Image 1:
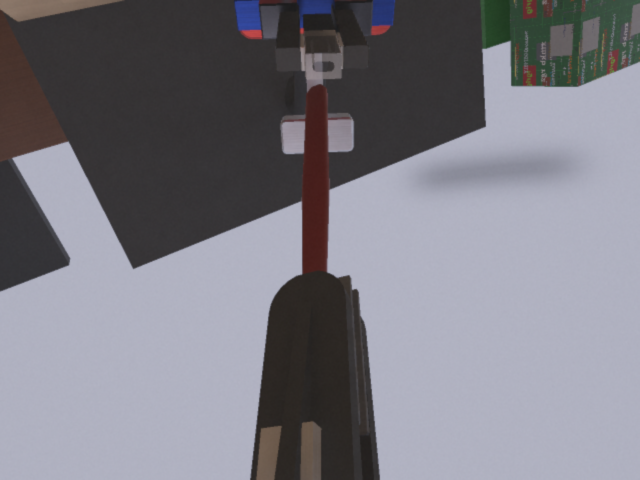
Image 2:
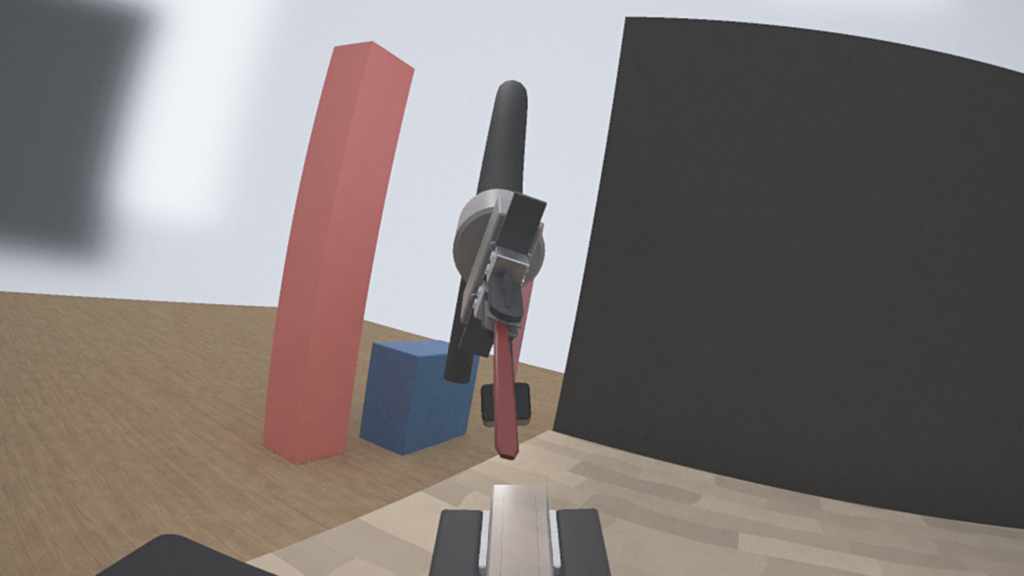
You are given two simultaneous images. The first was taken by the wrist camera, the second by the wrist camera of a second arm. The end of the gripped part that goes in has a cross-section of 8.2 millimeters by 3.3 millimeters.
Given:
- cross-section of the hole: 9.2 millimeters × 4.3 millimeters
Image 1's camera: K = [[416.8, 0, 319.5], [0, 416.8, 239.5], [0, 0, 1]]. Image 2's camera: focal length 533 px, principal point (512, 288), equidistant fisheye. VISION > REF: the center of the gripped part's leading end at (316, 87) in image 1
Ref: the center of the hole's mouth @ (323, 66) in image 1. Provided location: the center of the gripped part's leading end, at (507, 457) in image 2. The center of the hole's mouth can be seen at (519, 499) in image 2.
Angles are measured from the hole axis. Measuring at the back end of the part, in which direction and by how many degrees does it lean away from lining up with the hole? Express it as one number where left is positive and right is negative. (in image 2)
+3°
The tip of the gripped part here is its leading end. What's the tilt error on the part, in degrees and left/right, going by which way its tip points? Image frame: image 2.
3° right
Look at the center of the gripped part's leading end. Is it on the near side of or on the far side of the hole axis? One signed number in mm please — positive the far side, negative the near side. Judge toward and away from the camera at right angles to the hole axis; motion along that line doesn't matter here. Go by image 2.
-1
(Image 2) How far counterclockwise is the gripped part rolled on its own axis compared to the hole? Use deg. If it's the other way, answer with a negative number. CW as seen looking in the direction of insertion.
20
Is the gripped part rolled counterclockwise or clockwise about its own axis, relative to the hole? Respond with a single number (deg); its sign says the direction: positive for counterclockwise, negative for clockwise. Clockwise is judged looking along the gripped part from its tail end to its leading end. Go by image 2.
20
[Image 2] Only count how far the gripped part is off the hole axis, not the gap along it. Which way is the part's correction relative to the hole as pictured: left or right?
Right
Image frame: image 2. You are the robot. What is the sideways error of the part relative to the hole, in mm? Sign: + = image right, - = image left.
-4 mm
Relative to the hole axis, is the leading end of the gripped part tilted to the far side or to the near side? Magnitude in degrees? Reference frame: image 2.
Far side, 7 degrees
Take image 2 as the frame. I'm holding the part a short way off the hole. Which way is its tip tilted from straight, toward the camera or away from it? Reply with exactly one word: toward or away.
away
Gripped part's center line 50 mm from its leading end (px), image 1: (315, 169)
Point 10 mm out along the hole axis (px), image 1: (324, 74)
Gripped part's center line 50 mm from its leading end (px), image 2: (503, 376)
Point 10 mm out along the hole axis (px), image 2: (519, 479)
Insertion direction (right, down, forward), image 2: [-0.01, 0.25, -0.97]
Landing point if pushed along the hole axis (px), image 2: (506, 497)
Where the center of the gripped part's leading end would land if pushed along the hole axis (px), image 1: (314, 68)
